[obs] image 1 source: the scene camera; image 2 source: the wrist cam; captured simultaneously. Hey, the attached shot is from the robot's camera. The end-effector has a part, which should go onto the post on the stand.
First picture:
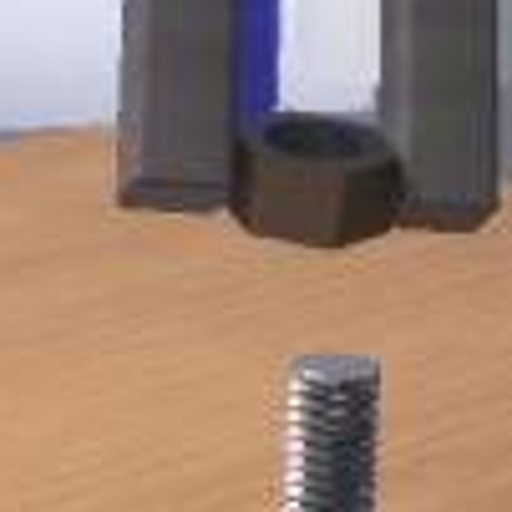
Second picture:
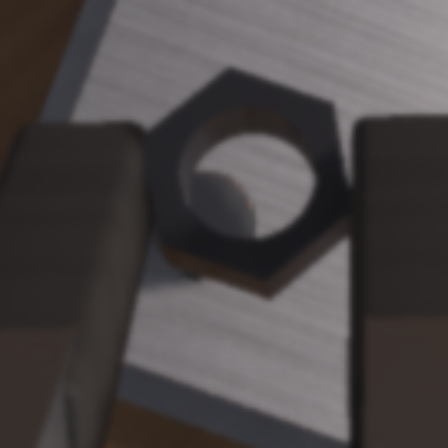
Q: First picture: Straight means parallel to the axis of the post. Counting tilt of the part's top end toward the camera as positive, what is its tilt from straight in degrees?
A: 9.3°
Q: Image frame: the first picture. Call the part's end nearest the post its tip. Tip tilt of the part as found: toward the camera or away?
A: As found, the tip is tilted 9.3° away from the camera.
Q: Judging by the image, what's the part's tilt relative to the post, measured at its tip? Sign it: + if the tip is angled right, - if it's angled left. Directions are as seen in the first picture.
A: -5.6°
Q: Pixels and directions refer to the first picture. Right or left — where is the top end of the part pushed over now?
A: It is pushed over to the right.
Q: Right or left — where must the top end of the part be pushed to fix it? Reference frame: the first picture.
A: It must be pushed to the left.
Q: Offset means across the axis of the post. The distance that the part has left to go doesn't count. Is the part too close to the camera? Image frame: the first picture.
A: Yes.
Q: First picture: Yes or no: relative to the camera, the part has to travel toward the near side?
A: No
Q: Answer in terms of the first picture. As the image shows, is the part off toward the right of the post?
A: No
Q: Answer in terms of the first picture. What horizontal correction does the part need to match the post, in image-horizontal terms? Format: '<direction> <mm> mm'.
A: right 3.2 mm
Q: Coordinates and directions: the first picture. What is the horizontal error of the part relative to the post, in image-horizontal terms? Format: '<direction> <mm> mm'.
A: left 3.2 mm
